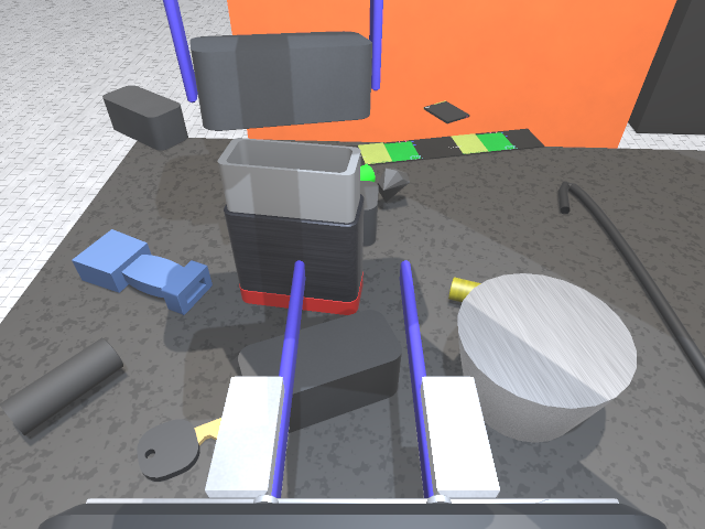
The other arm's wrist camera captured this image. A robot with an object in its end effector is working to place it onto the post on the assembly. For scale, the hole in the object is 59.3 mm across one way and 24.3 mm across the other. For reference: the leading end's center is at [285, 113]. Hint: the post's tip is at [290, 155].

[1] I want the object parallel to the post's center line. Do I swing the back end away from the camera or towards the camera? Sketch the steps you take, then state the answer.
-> If it were straight, the object would be seen about 65° from end-on
It's seen about 73° from end-on
Its back end leans 73 - 65 = 8° away from the camera, so its leading end points towards the camera
So: Towards
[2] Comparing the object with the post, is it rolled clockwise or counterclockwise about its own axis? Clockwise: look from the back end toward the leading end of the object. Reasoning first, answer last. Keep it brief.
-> Across its leading end, its midline runs from [202, 119] to [363, 107]
Matched to the post, that would run from [208, 108] to [366, 118]
So it's rolled about 25° counterclockwise
So: Counterclockwise
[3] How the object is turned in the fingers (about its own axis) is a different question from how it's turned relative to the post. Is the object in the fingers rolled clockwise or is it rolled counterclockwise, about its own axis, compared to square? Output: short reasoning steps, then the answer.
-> Across its leading end, its midline runs from [202, 119] to [363, 107]
Square in the fingers, that would run from [202, 115] to [366, 111]
So it's rolled about 8° counterclockwise
So: Counterclockwise
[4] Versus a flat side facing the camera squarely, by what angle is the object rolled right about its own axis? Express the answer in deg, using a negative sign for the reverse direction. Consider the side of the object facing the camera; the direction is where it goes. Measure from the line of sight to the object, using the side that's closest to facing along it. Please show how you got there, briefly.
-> Across its leading end, its midline runs from [202, 119] to [363, 107]
Square to the camera, that would run from [202, 115] to [366, 111]
So it's rolled about 9° right
So: 9
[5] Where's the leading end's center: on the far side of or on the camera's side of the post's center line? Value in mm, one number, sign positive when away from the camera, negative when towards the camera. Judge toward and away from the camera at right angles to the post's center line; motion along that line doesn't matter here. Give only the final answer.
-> -0.6
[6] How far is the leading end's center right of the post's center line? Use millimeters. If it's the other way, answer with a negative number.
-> -0.1
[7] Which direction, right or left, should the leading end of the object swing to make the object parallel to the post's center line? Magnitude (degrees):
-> 2° right
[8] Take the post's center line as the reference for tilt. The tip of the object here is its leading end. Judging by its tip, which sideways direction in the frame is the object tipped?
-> Left
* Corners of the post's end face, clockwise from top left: [233, 137], [361, 147], [353, 176], [215, 163]
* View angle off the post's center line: 60°
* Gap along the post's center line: 19.2 mm
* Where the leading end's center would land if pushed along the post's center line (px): [289, 156]
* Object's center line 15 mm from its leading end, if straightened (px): [282, 75]
